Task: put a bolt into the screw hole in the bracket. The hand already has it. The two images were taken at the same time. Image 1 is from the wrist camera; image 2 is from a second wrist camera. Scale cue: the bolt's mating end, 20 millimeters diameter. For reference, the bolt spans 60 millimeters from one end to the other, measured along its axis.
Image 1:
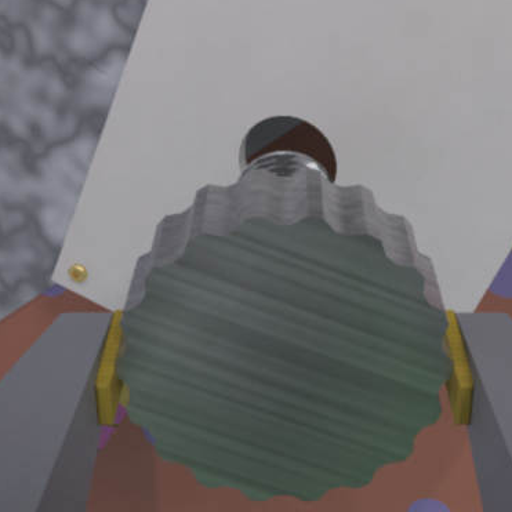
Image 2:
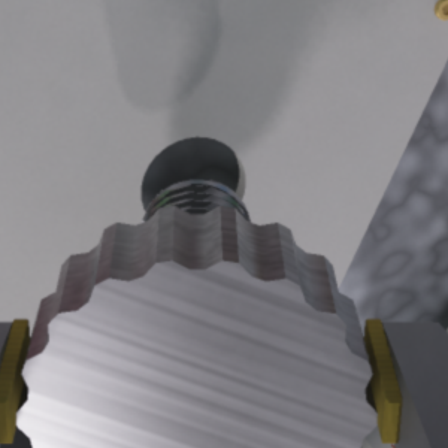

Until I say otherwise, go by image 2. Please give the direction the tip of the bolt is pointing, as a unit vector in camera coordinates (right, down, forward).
[0.00, -0.44, 0.90]
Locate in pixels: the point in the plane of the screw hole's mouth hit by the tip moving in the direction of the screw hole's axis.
(174, 190)
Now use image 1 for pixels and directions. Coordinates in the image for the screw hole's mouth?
(287, 163)
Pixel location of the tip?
(284, 196)
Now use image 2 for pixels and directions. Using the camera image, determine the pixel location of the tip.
(197, 226)
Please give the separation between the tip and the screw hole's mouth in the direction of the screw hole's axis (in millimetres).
16.6 mm
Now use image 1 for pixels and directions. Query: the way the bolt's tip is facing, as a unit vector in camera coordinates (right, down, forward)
[0.00, -0.44, 0.90]
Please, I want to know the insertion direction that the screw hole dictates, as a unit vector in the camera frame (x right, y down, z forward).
[0.26, -0.43, 0.87]
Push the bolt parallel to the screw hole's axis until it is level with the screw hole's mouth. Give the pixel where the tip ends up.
(305, 165)
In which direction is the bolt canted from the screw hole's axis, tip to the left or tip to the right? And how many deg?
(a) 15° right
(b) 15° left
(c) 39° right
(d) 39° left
b
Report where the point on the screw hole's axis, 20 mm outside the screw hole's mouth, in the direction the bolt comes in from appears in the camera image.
(260, 202)
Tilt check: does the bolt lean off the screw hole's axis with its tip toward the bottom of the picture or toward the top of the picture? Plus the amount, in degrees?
0°
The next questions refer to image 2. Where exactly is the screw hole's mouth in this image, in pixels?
(193, 188)
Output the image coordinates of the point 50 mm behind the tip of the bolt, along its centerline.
(197, 378)
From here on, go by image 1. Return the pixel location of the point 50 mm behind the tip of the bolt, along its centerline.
(284, 331)
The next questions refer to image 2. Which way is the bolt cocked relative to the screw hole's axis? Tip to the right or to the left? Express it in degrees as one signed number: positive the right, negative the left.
15
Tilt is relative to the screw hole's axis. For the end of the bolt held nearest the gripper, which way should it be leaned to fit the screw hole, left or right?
right
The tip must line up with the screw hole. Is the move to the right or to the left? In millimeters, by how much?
Right, 3.8 mm
